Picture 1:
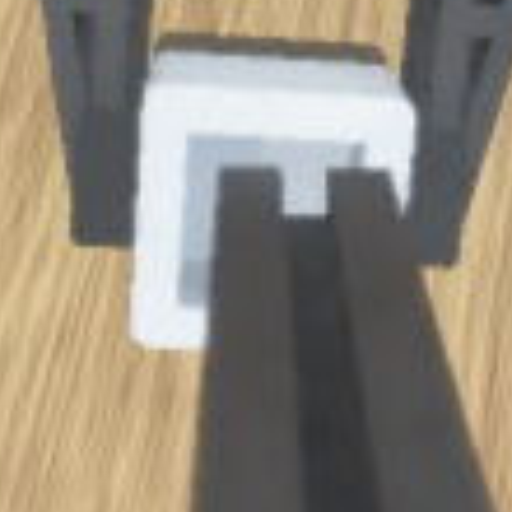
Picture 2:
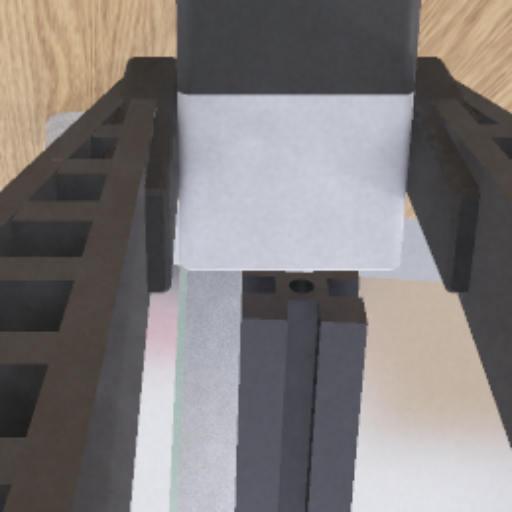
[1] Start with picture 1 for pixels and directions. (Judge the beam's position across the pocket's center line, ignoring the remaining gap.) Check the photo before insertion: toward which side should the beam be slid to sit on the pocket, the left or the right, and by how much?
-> The left, 2.5 mm

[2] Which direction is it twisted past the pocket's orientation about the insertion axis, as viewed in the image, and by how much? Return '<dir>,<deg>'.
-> counterclockwise,3

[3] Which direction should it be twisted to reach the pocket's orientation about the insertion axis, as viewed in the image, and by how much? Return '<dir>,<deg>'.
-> clockwise,3
